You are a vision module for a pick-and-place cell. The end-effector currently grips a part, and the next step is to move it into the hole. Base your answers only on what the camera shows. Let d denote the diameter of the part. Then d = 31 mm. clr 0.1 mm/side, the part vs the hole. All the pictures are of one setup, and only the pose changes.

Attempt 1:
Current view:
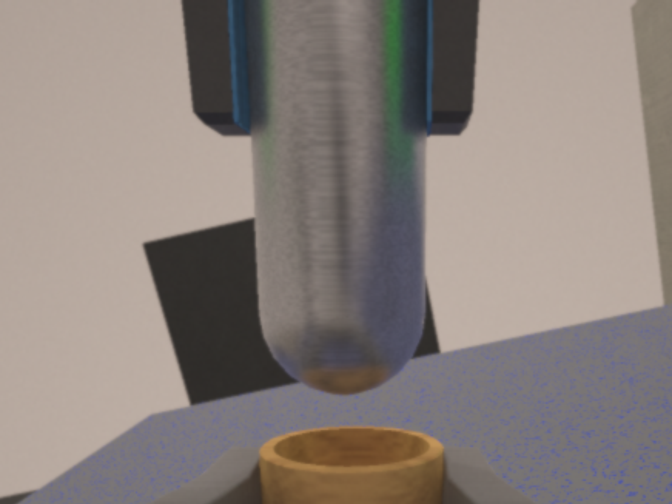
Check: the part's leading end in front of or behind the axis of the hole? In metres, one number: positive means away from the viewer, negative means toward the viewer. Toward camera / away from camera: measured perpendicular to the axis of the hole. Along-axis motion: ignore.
-0.0016
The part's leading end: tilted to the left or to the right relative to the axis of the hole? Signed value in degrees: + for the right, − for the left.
0
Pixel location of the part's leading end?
(344, 392)
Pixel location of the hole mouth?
(352, 445)
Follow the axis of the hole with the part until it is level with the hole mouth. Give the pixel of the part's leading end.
(345, 447)

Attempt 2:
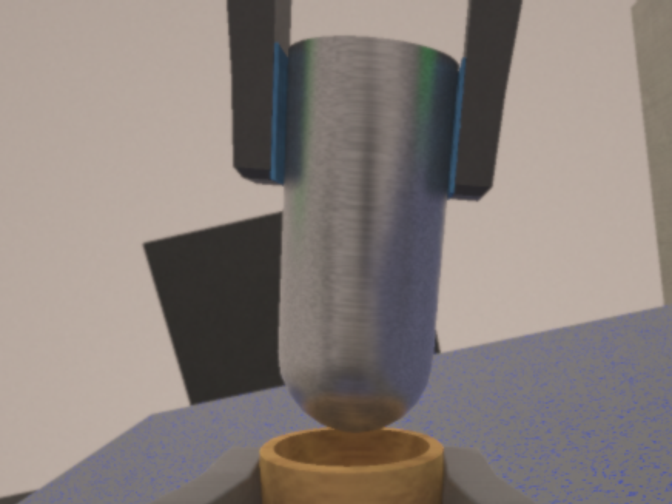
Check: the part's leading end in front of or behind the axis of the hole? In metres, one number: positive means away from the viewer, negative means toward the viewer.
0.0058
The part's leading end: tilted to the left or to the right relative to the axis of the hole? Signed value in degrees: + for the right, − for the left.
-4
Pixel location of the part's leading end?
(351, 429)
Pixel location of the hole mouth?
(352, 445)
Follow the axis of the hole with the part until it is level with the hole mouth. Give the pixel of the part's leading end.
(352, 438)

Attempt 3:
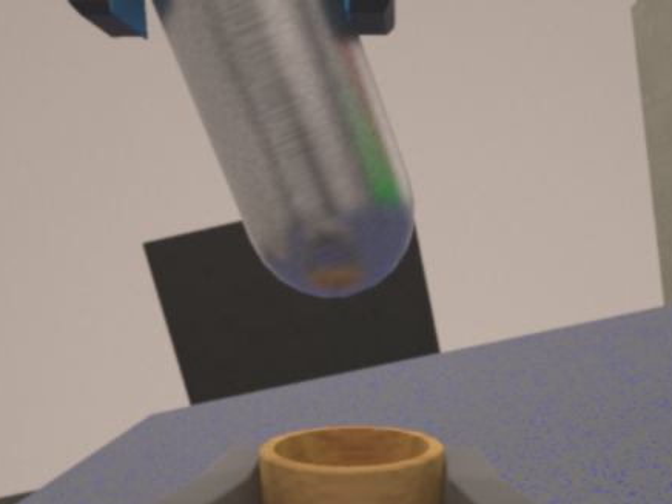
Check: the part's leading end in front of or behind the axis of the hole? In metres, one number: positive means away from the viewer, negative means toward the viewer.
-0.0017
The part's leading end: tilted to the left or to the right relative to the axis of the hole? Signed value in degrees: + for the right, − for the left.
21
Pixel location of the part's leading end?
(360, 290)
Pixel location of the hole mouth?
(352, 445)
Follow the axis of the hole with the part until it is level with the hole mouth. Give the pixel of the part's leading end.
(363, 447)

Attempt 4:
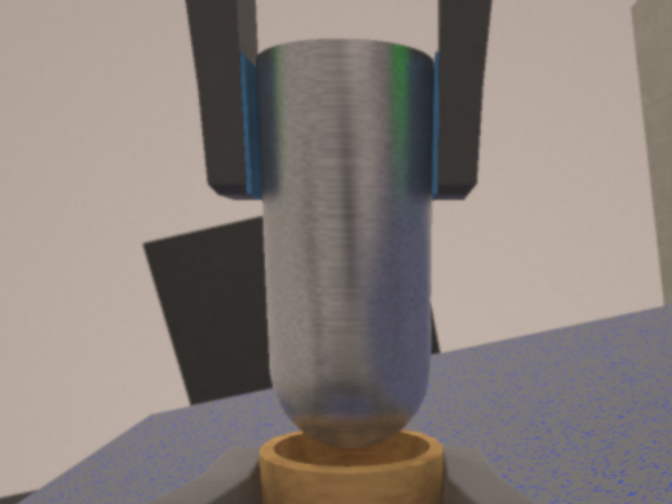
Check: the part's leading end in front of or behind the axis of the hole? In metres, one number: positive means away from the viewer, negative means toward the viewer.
0.0000
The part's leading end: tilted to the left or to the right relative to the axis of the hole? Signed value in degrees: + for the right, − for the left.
0
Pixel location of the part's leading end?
(352, 444)
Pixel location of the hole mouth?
(352, 445)
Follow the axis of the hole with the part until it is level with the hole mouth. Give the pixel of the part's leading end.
(352, 445)

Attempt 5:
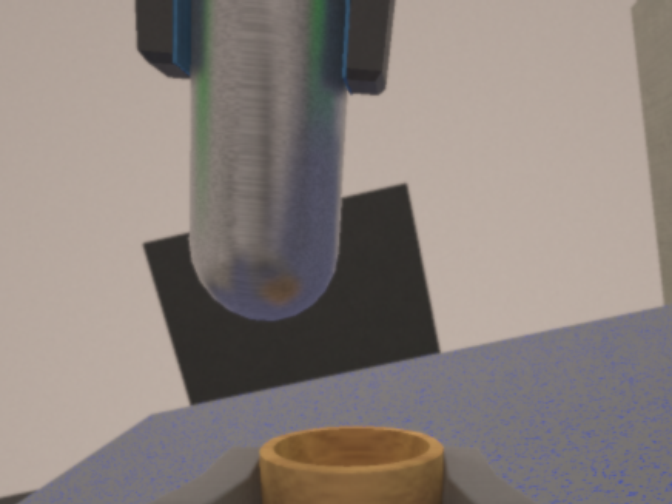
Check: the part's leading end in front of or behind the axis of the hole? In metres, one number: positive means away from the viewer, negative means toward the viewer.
0.0215
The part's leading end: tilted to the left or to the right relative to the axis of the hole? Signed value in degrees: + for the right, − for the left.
-5
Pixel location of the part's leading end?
(262, 318)
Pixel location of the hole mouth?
(352, 445)
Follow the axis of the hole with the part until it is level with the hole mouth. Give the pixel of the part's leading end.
(267, 424)

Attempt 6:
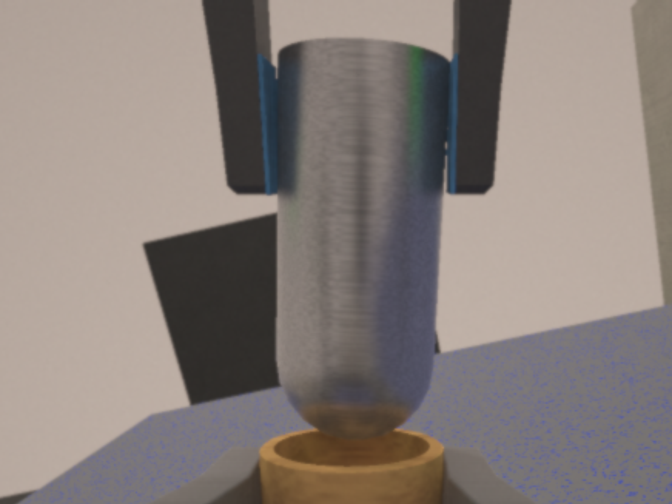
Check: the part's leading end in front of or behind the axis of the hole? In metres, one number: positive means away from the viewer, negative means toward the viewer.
0.0032
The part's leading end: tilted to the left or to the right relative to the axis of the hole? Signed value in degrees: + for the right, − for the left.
-3
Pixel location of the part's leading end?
(353, 436)
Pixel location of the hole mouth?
(352, 445)
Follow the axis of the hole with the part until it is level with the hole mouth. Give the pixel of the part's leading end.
(353, 441)

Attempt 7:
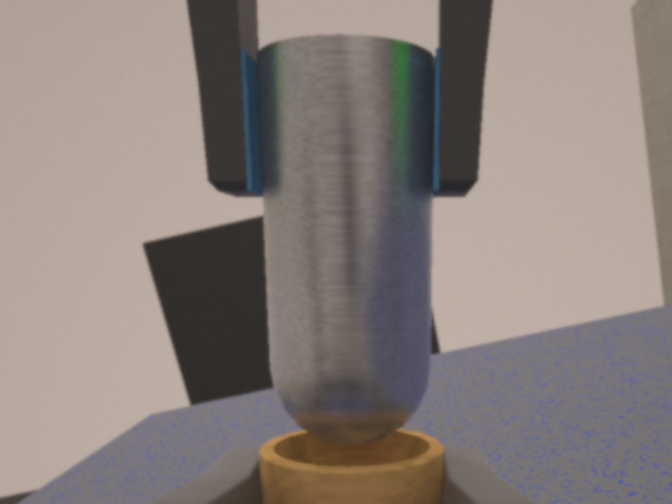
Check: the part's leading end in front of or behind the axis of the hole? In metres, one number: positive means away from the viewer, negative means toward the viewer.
0.0001
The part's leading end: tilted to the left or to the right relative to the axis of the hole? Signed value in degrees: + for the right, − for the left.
0
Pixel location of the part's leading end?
(352, 441)
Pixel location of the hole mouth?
(352, 445)
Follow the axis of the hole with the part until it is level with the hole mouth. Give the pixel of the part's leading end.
(352, 445)

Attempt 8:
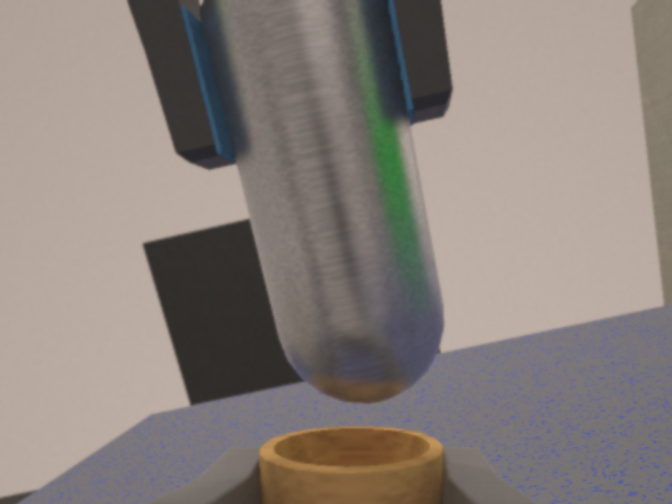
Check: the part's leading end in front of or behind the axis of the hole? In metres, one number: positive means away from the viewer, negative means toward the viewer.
-0.0045
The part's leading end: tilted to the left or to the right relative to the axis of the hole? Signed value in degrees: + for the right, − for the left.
12
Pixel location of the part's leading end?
(378, 399)
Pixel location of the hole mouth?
(352, 445)
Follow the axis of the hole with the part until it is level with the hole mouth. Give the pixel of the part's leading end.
(378, 450)
